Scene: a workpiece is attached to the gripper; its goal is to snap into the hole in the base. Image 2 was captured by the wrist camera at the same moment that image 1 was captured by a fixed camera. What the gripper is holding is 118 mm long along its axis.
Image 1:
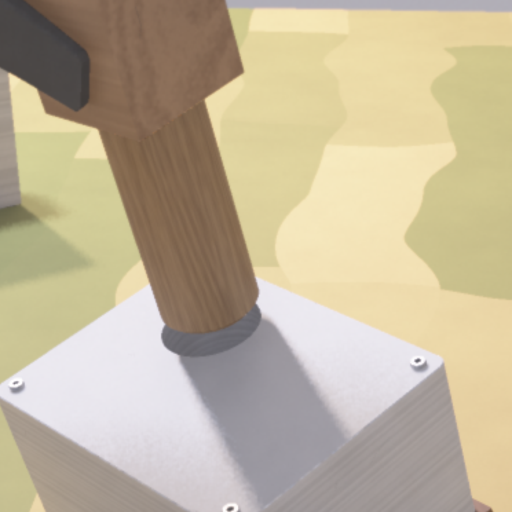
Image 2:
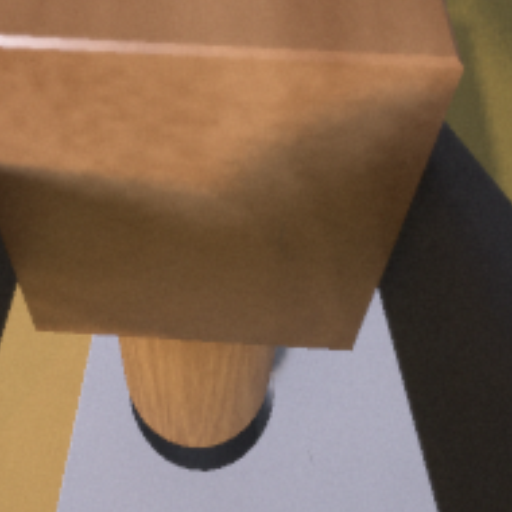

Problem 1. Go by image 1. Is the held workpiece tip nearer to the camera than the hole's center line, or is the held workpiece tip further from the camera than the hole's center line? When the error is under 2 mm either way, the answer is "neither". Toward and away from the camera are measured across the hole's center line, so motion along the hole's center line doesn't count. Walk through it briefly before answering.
Image 1: tip at [211, 307], hole at [211, 325]
Image 2: tip at [197, 359], hole at [201, 378]
Let g be the gap along the axis, d the offset away from image 1's camera, and s the offset to the right in image 1
s ≈ 1.5 mm
In image 1 it looks 4.5 mm out along the axis: 0.83 g + 0.55 d = 4.5
In image 2 it looks 2.8 mm out along the axis: 0.27 g - 0.78 d + 0.56 s = 2.8
Solving: g = 5.8 mm, d = -0.5 mm
Final answer: neither
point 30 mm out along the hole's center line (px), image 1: [182, 233]
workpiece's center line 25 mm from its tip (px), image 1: [187, 230]
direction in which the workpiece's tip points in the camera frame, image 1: [0.19, 0.79, 0.58]
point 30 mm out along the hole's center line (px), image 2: [203, 318]
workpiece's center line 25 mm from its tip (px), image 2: [198, 308]
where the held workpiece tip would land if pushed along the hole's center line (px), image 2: [197, 370]
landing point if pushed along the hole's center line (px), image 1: [216, 324]
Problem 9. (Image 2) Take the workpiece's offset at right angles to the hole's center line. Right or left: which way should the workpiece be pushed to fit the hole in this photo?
It should be pushed to the right.
